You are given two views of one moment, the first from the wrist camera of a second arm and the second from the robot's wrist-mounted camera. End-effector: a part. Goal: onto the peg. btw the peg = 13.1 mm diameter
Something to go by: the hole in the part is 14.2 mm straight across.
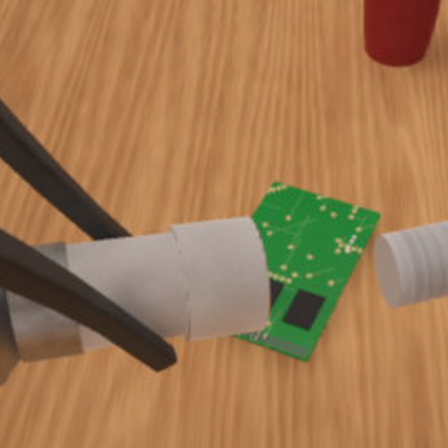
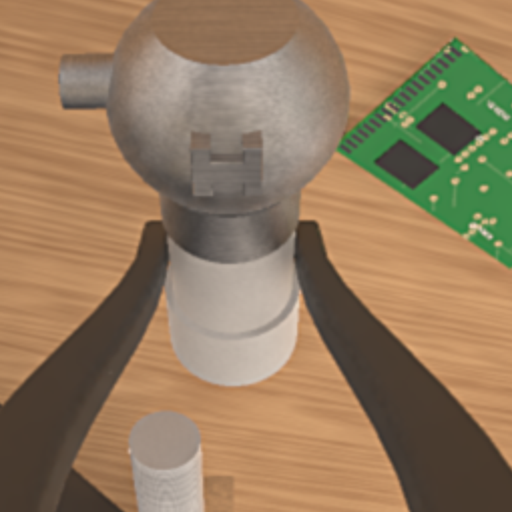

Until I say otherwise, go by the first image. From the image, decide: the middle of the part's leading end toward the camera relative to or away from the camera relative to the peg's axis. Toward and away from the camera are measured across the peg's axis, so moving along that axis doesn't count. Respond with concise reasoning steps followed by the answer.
The first image: leading end at x=254, y=273, peg at x=386, y=272
The second image: leading end at x=233, y=332, peg at x=164, y=439
Let g be the gap along the axis, d the offset away from the first image's camera, and s the offset downward in the first image
s ≈ -4.7 mm
In the first image it looks 24.3 mm out along the axis: 0.95 g + 0.3 d + 0.01 s = 24.3
In the second image it looks 13.4 mm across the axis (right is positive): 0.72 d - 0.7 s = 13.4
Solving: g = 21.2 mm, d = 14.0 mm
Final answer: Away
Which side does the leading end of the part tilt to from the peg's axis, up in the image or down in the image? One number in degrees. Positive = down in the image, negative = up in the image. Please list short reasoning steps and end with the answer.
Leading end at x=254, y=273
30 mm back along its center line: x=91, y=295
If it were straight, that would be at x=95, y=307
The difference has a component of 11.9 px up in the image
At about 5.58 px/mm, that's 11.9 / 5.58 = 2.1 mm
Its tail end leans asin(2.1 / 30) = 4° that way, so its leading end points down in the image
Final answer: +4
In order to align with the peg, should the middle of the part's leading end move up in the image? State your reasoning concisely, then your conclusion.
Leading end at x=254, y=273, peg at x=386, y=272
Gap along the axis ≈ 21.1 mm
Pushed straight on, it lands at x=360, y=251
Its miss has a component of 25.4 px up in the image
Scale that way ≈ 5.44 px/mm
Offset = 25.4 / 5.44 = 4.7 mm
Final answer: No
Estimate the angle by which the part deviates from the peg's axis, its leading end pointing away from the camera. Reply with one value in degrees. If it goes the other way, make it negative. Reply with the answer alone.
+6
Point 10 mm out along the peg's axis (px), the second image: x=161, y=408
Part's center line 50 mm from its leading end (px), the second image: x=228, y=125
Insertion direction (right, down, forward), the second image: [0.02, 0.71, 0.70]
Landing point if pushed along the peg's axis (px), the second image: x=233, y=404
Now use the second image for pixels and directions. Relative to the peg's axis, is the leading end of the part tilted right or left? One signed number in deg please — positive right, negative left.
+1
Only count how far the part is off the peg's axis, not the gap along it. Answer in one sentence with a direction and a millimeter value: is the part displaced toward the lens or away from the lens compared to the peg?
It is displaced 7.3 mm away from the lens.
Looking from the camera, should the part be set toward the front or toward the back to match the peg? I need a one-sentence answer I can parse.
It should be set toward the front.
